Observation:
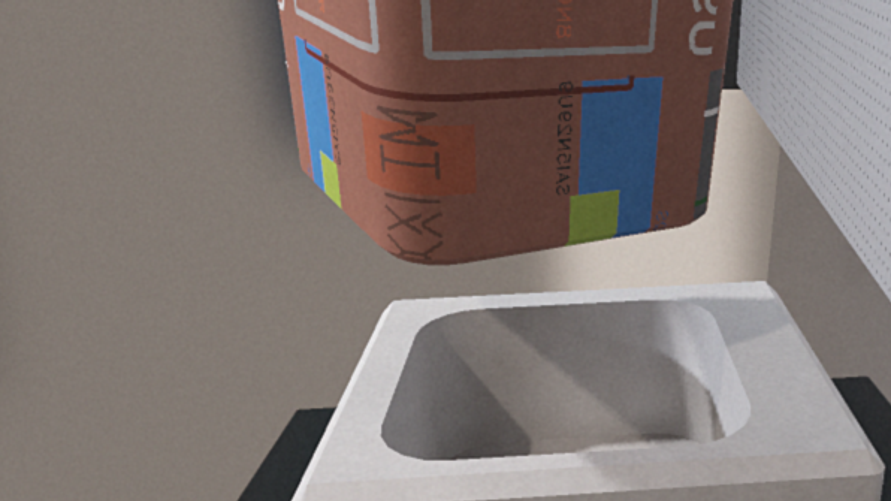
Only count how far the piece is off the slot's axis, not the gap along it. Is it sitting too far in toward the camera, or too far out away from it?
Too far out away from it

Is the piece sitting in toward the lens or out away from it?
out

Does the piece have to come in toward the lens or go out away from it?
in

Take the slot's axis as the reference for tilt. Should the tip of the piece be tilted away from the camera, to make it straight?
No

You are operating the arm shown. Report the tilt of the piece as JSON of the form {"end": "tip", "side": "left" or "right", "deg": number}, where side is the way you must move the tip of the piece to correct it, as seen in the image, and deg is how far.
{"end": "tip", "side": "right", "deg": 5.2}

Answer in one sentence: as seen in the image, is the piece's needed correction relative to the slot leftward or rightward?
Its needed correction is rightward.

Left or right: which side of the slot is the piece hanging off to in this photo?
left
